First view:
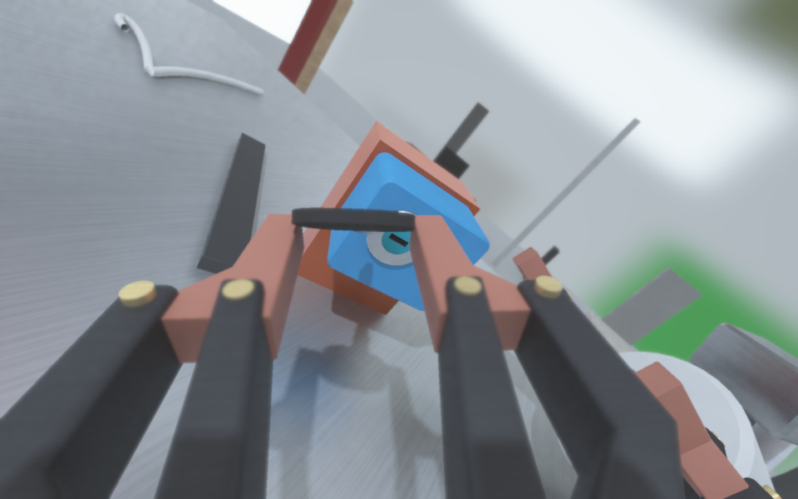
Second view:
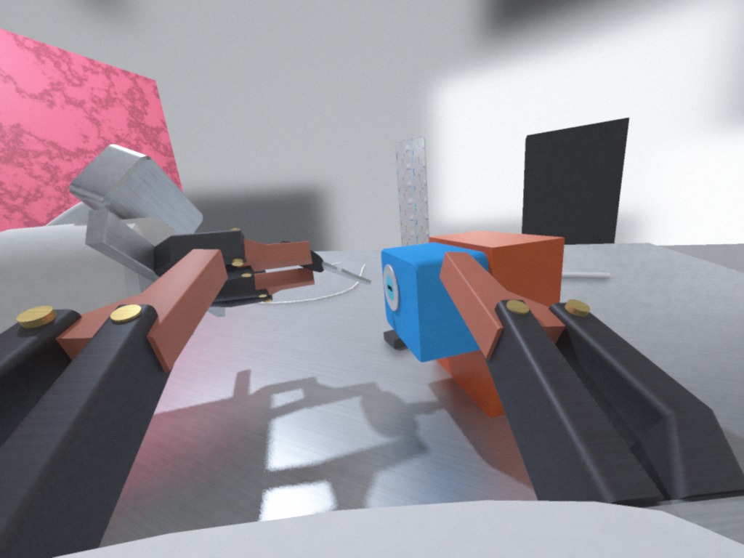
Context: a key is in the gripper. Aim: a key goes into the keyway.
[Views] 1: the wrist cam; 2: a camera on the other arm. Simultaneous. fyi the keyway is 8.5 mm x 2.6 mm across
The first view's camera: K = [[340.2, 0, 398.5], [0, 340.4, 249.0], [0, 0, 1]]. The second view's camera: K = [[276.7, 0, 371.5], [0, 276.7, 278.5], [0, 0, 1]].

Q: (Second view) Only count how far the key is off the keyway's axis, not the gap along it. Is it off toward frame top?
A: Yes

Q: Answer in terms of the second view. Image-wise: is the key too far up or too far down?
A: Too far up

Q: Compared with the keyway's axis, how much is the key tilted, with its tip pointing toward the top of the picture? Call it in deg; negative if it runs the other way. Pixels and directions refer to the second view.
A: -29

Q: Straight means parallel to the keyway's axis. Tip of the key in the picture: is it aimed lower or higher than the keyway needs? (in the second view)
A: lower

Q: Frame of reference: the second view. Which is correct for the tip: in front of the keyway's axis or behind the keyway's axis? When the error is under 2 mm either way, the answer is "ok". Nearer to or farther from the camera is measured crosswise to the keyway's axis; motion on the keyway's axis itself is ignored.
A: Behind

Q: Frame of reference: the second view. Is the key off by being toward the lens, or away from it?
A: Away from the lens, 13.0 mm.

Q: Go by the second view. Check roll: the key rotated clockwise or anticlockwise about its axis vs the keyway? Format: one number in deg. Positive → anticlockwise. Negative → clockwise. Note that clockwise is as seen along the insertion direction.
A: +32

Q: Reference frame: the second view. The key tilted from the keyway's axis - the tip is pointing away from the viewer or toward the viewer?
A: Toward

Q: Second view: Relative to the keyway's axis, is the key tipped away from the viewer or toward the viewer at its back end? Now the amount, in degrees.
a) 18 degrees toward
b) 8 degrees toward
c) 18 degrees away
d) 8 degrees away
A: c
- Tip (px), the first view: (371, 232)
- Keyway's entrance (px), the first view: (398, 240)
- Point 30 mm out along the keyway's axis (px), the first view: (407, 287)
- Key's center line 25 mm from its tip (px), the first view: (365, 227)
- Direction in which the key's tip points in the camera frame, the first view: [0.00, 0.00, 1.00]
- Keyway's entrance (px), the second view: (389, 287)
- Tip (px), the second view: (371, 282)
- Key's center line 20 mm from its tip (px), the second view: (339, 271)
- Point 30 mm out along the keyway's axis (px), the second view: (335, 296)
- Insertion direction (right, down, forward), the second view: [0.97, -0.14, 0.21]
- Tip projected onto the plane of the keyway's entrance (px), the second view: (382, 281)
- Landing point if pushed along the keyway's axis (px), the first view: (371, 222)

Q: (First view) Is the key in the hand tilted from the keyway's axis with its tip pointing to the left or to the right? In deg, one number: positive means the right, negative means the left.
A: +2
